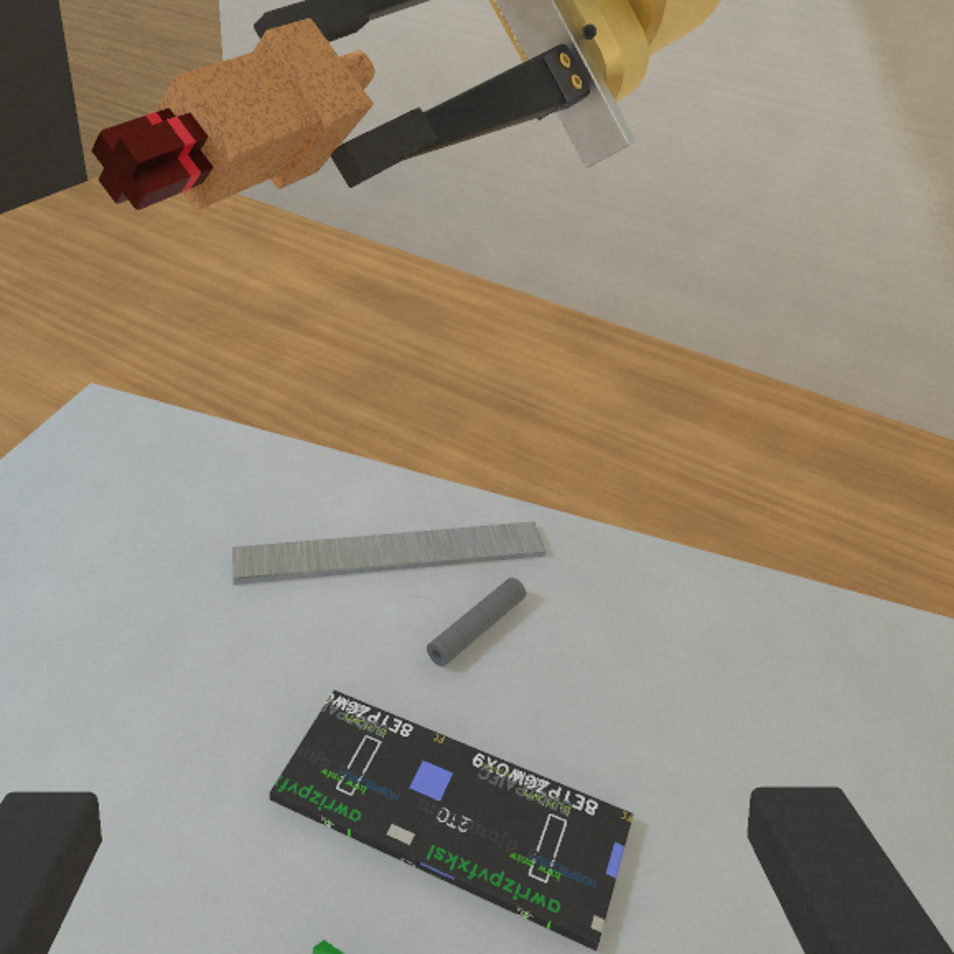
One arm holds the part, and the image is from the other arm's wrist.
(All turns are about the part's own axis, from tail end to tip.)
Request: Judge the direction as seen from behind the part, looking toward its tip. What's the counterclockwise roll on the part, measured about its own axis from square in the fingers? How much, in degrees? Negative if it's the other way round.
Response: -10
